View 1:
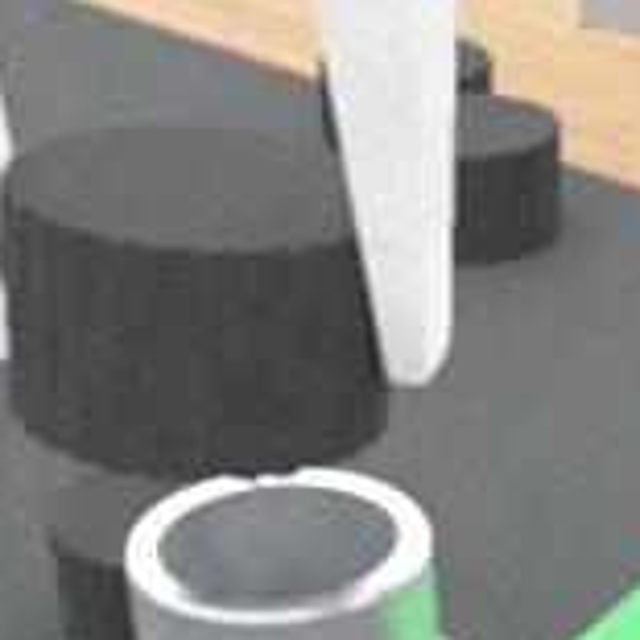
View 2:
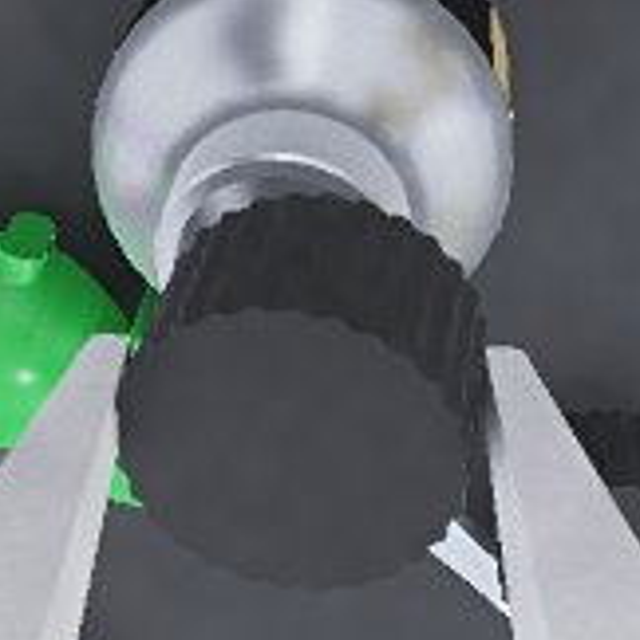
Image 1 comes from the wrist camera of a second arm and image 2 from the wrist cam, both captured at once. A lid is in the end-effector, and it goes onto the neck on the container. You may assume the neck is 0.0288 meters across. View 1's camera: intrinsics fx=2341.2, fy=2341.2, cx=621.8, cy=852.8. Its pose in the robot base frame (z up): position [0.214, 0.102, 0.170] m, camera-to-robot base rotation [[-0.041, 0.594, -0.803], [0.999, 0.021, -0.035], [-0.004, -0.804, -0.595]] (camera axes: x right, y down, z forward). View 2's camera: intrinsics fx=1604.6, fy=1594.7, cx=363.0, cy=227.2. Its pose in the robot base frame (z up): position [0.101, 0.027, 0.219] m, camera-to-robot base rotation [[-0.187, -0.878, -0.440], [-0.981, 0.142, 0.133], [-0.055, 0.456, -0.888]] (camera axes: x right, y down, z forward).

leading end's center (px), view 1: (201, 404)
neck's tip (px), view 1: (278, 539)
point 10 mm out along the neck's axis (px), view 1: (268, 443)
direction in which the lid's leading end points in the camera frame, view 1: [-0.10, 0.83, 0.54]
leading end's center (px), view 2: (324, 332)
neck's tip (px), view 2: (278, 270)
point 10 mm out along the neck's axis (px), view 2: (269, 314)
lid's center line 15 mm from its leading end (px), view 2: (299, 421)
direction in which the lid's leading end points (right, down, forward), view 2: [0.15, -0.52, 0.84]
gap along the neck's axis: 13.2 mm
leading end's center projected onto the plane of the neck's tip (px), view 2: (333, 272)
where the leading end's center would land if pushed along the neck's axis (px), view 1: (217, 531)
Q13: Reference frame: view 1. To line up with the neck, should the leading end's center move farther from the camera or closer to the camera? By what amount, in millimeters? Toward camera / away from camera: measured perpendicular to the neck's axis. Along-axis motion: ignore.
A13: 2.6 mm closer
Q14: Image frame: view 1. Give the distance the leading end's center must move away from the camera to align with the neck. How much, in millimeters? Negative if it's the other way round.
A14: -2.6
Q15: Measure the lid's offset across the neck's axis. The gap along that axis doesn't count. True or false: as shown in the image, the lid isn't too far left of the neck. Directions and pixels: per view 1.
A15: False
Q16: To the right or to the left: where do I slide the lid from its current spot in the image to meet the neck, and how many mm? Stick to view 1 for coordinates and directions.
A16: To the right, 5.7 mm
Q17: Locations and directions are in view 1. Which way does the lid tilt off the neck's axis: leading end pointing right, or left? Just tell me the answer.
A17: left
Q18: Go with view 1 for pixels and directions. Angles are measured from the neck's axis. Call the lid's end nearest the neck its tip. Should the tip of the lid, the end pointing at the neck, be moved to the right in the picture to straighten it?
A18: Yes
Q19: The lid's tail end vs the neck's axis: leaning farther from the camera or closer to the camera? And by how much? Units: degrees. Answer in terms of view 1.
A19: 2.3° farther
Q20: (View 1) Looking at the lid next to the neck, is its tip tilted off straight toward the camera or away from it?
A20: Its tip is tilted off toward the camera.
